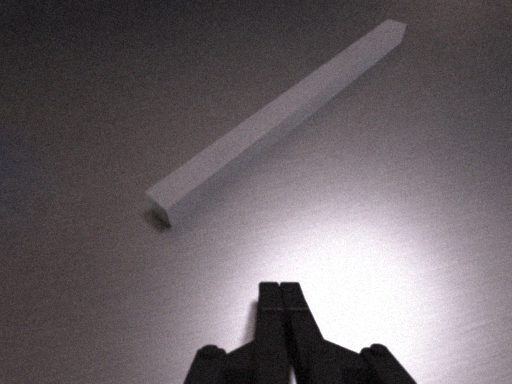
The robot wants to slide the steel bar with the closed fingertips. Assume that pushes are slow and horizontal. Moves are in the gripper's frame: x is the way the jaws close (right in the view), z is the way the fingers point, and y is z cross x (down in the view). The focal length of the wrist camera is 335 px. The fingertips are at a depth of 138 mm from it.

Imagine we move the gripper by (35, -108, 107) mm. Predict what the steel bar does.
It slides along with almost no turn.

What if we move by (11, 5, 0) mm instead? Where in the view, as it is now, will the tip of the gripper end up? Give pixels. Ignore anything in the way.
(305, 312)

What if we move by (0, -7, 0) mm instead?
(278, 283)
